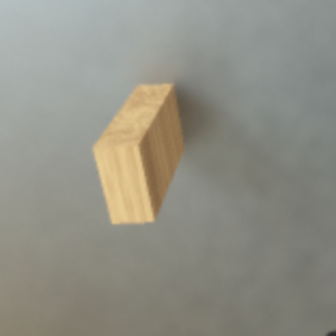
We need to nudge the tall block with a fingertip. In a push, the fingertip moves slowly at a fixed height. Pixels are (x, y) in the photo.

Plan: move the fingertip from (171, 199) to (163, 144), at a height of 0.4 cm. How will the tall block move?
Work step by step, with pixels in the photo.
In the photo, it goes mostly up.
The center of mass is at (145, 148). Projected to the push's height, it's at (159, 121).
The push's line passes through the center of mass.
Pushing up, through the center of mass, slides it with almost no turn.
Answer: It slides along with almost no turn.
